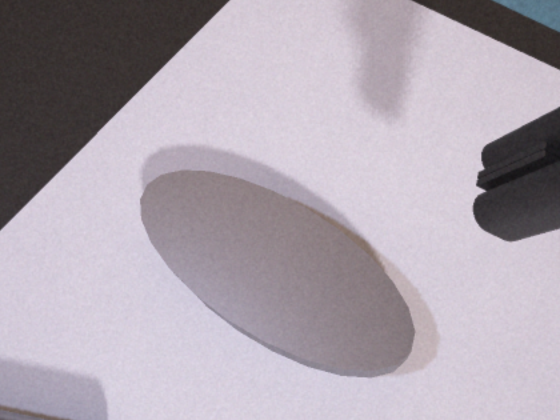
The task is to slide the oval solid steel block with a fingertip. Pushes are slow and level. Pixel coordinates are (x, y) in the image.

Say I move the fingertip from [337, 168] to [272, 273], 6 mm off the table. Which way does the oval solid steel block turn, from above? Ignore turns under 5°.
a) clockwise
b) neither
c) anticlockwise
b
